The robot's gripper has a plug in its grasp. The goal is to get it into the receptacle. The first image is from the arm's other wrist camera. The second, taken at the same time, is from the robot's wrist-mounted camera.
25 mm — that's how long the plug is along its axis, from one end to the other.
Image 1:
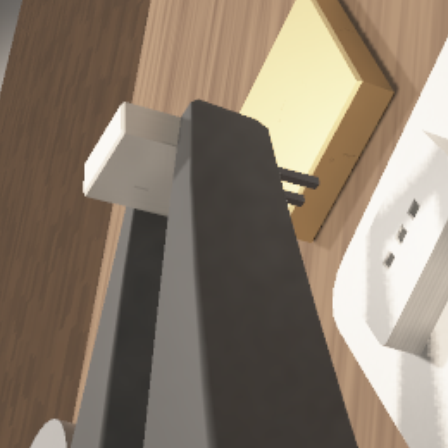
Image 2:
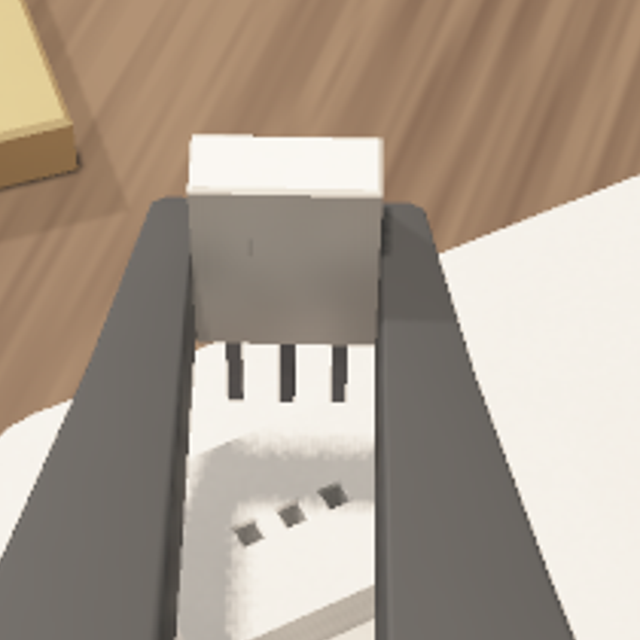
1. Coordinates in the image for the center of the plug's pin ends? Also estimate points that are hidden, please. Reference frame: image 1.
(302, 201)
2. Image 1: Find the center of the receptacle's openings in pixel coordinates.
(401, 234)
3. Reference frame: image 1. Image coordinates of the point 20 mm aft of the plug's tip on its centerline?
(143, 160)
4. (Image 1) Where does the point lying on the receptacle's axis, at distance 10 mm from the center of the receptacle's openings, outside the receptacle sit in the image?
(328, 211)
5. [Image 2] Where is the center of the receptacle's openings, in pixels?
(292, 514)
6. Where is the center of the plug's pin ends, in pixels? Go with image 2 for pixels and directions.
(287, 395)
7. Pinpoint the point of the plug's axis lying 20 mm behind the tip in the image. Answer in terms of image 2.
(286, 213)
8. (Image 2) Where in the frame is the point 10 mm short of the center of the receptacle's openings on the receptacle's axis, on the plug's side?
(293, 432)
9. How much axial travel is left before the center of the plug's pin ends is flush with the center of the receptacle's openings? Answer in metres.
0.013 m
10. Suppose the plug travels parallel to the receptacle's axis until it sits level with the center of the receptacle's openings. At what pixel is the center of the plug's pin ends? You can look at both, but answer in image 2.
(286, 503)
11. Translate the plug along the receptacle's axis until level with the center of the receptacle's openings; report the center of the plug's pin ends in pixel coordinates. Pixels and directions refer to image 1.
(398, 231)
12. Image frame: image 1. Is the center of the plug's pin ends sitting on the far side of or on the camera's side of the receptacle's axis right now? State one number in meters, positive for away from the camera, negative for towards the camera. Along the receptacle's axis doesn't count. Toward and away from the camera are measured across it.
0.001
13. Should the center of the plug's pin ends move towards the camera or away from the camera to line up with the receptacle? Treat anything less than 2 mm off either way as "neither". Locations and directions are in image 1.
neither
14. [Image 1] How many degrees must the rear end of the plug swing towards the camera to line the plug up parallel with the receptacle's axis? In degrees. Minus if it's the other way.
-2.0
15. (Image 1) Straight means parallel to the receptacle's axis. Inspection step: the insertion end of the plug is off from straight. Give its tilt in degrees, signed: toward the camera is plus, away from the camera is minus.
-2.0°
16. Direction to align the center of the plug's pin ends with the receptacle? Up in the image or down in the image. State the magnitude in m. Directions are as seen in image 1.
0.000 m
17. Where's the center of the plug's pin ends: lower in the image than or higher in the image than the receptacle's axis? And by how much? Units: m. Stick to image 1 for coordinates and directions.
0.000 m
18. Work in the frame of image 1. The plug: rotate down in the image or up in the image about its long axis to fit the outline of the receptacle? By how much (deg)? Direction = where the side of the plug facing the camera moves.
up, 28.6 degrees
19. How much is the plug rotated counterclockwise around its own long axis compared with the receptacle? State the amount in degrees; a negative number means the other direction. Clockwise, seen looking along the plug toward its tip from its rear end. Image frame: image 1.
-28.6
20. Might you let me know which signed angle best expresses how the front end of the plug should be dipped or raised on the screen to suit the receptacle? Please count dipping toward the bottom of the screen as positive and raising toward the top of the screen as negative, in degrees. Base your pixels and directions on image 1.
+2.7°
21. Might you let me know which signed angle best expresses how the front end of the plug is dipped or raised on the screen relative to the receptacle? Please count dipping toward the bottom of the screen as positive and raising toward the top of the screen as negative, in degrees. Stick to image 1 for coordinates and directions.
-2.7°
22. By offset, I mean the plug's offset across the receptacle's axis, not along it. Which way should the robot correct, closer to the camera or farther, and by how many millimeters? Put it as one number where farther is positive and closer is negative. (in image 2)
-1 mm
